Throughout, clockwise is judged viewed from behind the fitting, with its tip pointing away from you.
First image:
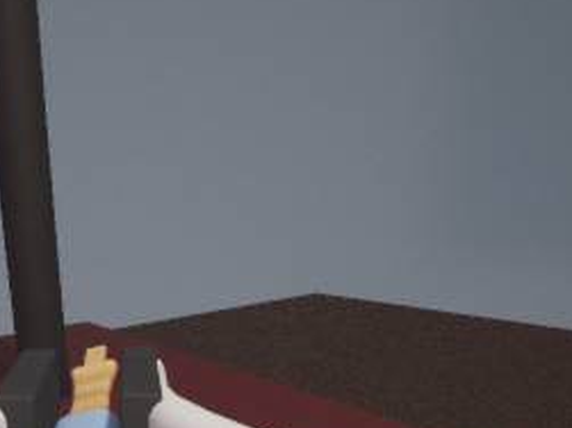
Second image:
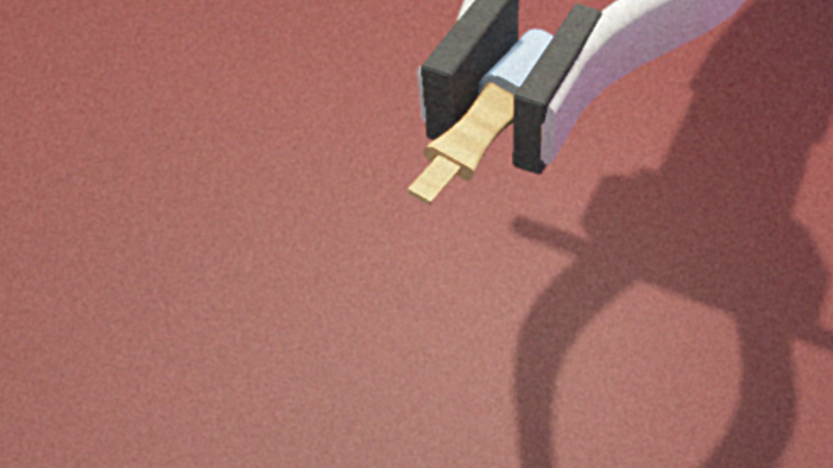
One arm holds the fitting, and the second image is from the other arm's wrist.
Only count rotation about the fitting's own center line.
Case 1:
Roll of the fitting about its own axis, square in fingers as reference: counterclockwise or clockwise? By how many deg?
14.1° counterclockwise
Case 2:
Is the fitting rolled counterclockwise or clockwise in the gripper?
counterclockwise
